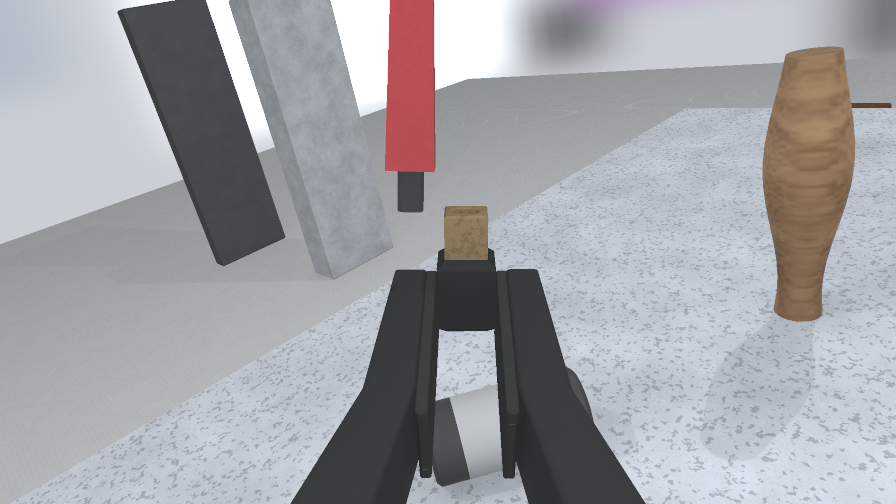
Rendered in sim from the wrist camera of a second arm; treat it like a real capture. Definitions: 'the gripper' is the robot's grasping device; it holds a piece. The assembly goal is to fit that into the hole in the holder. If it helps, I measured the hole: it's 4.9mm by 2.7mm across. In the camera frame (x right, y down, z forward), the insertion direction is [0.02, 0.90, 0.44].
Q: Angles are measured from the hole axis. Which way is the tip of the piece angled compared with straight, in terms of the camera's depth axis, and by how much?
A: Toward the camera, 9°
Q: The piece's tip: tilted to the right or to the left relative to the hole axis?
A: left
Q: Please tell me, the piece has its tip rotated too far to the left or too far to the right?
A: Too far to the left.
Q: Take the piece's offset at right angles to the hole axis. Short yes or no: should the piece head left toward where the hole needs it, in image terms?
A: No
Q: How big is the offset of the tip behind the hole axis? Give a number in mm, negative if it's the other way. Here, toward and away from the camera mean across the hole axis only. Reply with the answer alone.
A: -0.3
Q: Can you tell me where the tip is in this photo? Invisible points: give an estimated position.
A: (410, 211)
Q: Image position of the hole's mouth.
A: (465, 210)
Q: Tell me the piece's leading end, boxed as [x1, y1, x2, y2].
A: [397, 209, 423, 212]
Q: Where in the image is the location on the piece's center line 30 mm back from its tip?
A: (412, 32)
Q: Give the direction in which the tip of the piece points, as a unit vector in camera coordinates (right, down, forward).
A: [-0.03, 0.96, 0.28]
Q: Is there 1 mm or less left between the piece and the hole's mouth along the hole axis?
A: yes
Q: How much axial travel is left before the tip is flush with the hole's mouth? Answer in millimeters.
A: 0.3 mm
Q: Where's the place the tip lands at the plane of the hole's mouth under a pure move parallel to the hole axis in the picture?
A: (410, 212)
